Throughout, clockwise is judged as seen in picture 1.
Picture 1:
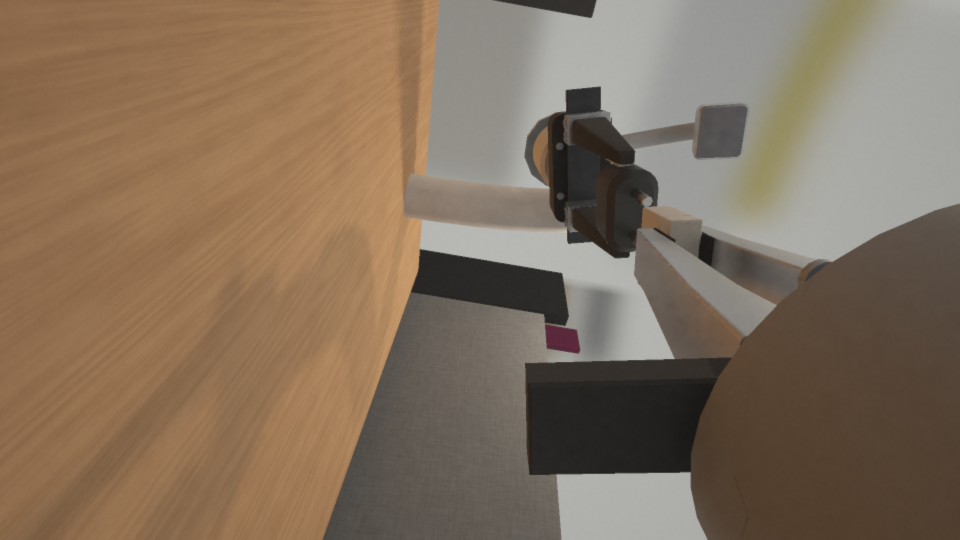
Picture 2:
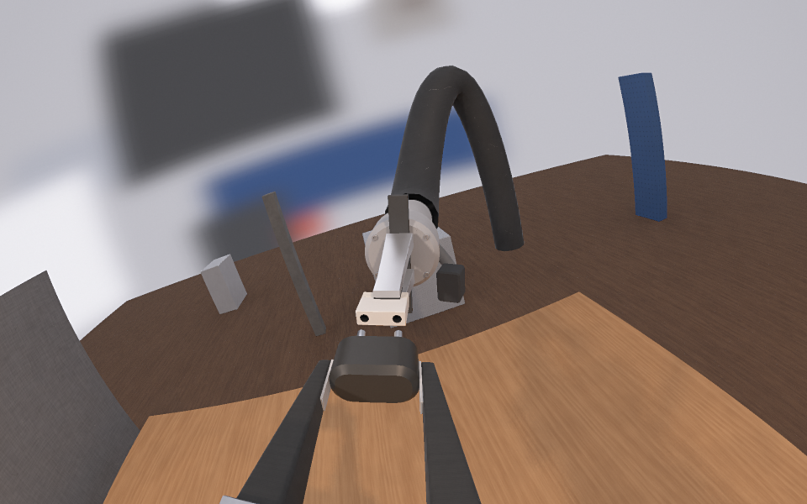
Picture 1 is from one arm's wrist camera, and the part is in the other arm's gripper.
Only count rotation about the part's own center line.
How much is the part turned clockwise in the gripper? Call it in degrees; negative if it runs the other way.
0
